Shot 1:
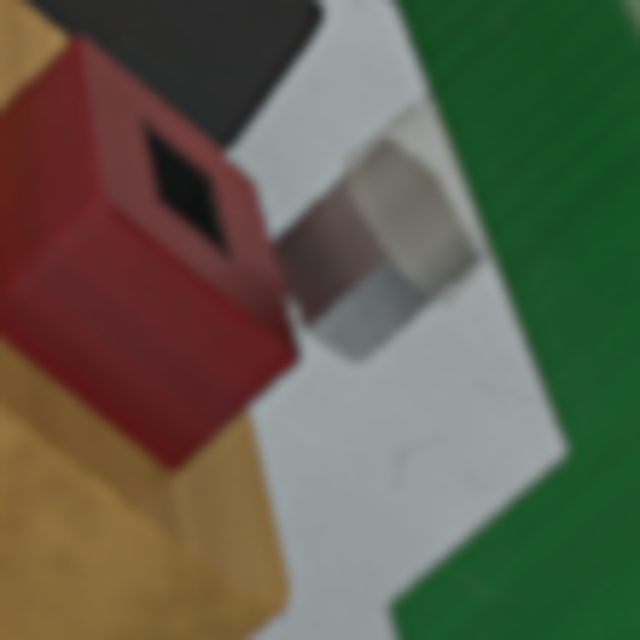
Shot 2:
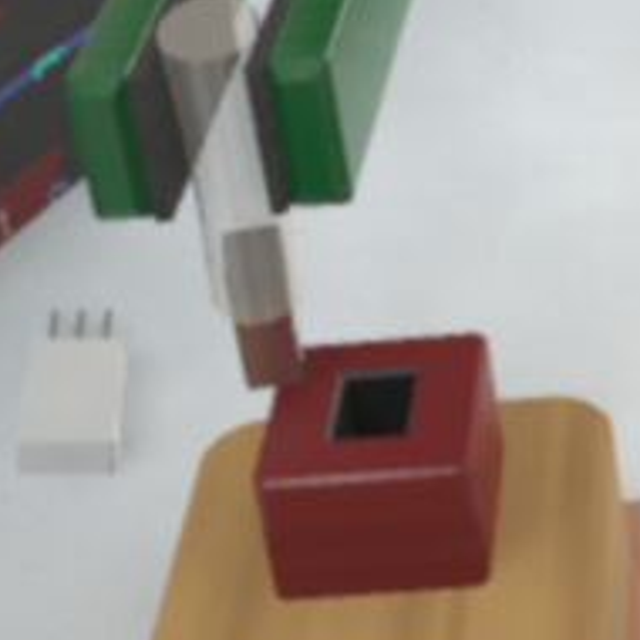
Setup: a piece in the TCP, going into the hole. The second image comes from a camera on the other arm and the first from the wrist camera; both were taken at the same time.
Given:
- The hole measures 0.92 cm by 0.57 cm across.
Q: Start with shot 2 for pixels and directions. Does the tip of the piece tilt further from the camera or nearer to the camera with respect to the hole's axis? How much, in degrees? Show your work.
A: Tip at (274, 363)
20 mm back along its center line: (230, 140)
If it were straight, that would be at (230, 140)
The difference has a component of 0.0 px further from the camera
At about 5.67 px/mm, that's 0.0 / 5.67 = 0.0 mm
Its rear end leans asin(0.0 / 20) = 0° that way
Answer: 0 deg
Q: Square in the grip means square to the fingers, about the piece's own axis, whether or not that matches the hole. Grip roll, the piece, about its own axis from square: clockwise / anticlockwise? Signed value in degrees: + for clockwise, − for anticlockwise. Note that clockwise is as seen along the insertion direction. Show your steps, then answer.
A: Across its tip, its midline runs from (248, 368) to (299, 359)
Square in the fingers, that would run from (249, 365) to (299, 362)
So it's rolled about 12° anticlockwise
Answer: -12
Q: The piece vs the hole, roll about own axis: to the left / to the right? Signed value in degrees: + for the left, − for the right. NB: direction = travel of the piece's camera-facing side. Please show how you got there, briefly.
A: Across its tip, its midline runs from (248, 368) to (299, 359)
Matched to the hole, that would run from (249, 365) to (299, 361)
So it's rolled about 10° to the right
Answer: -10
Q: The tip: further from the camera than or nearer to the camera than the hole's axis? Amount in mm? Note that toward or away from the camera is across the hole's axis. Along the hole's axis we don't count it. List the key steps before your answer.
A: Shot 2: tip at (274, 363), hole at (372, 403)
Shot 1: tip at (309, 306), hole at (185, 187)
Let g be the gap along the axis, d the offset away from shot 2's camera, and s the offset to the right in shot 2
s ≈ -7.0 mm
In shot 2 it looks 4.5 mm out along the axis: 0.86 g + 0.52 d + 0.01 s = 4.5
In shot 1 it looks 0.7 mm out along the axis: 0.95 g - 0.24 d - 0.2 s = 0.7
Solving: g = 1.0 mm, d = 7.1 mm
Answer: 7.1 mm further
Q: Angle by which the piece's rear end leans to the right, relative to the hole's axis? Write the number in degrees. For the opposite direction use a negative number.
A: 0
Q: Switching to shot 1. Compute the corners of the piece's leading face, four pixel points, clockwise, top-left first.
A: (270, 251), (315, 283), (350, 364), (303, 331)
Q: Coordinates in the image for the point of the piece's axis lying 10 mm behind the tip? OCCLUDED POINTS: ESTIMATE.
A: (430, 198)
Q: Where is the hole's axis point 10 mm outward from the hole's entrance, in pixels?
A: (301, 80)
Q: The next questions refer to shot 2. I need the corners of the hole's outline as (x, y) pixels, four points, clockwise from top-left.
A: (343, 375), (414, 369), (403, 433), (330, 438)
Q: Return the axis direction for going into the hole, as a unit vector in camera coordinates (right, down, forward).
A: [0.13, 0.87, 0.47]
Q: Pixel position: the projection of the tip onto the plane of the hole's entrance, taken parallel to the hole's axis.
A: (276, 375)
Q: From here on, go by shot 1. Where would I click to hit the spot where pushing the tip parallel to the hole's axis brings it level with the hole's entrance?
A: (296, 318)
